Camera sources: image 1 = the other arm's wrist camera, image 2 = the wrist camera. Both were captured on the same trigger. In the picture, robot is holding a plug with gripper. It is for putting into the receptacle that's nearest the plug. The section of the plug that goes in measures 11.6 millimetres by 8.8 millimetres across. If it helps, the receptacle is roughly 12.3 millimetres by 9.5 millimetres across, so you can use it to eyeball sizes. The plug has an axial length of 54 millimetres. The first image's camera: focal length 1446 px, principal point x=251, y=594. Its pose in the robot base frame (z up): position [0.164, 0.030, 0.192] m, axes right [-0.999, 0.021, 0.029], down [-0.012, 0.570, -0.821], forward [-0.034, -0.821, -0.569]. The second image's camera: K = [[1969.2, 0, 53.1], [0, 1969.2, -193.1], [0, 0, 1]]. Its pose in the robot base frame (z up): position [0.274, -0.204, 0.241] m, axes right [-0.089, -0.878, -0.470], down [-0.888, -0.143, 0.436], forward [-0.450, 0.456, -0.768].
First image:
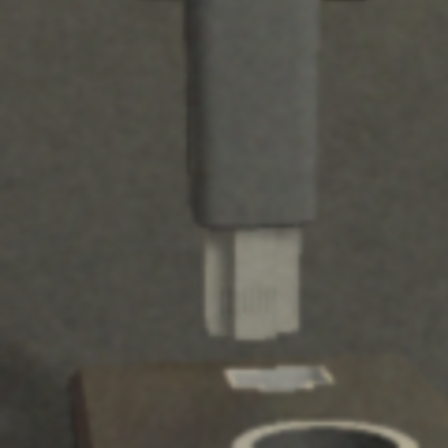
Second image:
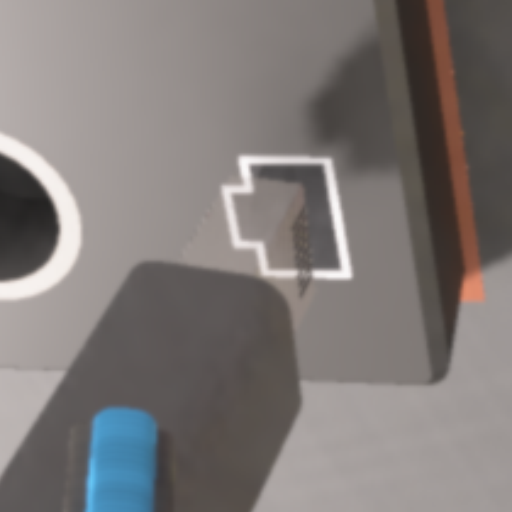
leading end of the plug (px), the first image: x=251, y=325
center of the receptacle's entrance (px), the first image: x=278, y=376
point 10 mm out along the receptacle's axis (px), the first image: x=279, y=302
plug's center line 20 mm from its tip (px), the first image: x=250, y=172
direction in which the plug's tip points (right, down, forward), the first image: [0.01, 0.86, 0.52]
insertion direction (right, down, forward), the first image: [0.00, 0.92, 0.39]
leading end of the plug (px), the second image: x=274, y=232
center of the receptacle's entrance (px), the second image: x=295, y=217
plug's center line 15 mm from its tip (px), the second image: x=216, y=337
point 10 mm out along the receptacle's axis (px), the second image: x=275, y=286
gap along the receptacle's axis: 0.7 cm
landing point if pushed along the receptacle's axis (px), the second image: x=289, y=185
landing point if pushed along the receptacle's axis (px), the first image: x=251, y=378

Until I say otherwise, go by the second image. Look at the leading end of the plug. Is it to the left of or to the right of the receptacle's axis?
left

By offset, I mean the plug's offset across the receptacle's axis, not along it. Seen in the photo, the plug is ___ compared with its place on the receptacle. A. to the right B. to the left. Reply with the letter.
B

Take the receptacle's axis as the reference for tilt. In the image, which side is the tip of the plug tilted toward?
Right

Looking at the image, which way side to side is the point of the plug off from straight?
Right

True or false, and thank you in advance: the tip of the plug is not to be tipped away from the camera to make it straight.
False

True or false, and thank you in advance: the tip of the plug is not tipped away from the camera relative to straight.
True

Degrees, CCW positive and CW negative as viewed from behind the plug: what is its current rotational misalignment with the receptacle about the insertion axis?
-2°

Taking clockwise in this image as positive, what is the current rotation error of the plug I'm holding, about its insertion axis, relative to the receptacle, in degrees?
+2°

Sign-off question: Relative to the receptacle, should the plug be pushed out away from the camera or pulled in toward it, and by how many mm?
Out away from the camera, 3 mm

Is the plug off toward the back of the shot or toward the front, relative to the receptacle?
Toward the front
